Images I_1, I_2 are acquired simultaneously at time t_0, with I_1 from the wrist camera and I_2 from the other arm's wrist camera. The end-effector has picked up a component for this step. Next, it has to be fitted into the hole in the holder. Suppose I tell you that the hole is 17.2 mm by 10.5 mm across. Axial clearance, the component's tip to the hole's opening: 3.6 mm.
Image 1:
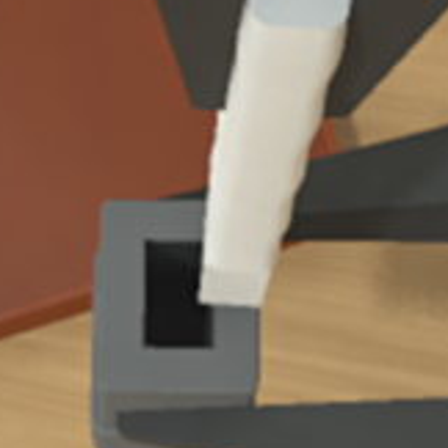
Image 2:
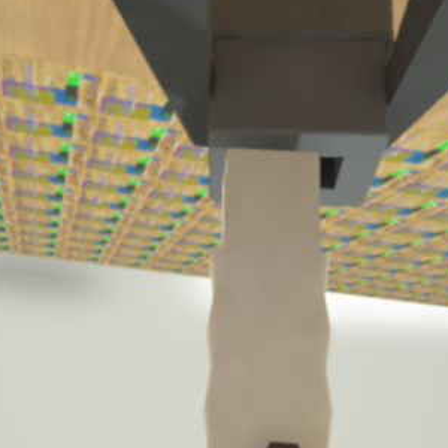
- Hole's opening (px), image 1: (178, 293)
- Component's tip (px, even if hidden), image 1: (233, 256)
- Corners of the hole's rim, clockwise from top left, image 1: (144, 239), (214, 240), (214, 349), (142, 348)
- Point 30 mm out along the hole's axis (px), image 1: (189, 207)
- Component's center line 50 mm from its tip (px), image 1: (271, 83)
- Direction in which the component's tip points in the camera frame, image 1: [0.04, 0.20, 0.98]
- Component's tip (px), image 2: (269, 164)
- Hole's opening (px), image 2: (291, 172)
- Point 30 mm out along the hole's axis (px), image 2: (289, 325)
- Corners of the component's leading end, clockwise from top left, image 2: (229, 148), (316, 152), (307, 179), (225, 175)
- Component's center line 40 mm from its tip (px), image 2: (266, 389)
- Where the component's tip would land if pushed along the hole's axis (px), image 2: (270, 146)
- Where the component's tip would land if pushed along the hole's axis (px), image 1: (231, 266)
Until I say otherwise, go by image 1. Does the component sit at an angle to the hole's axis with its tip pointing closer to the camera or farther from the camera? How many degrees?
Farther, 1°
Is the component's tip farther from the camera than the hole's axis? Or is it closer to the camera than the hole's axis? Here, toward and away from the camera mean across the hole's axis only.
Farther
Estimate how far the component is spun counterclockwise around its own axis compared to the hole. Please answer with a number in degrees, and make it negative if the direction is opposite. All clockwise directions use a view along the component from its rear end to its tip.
-4
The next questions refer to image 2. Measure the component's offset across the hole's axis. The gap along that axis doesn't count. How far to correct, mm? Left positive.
-3.9 mm
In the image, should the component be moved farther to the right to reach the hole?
Yes
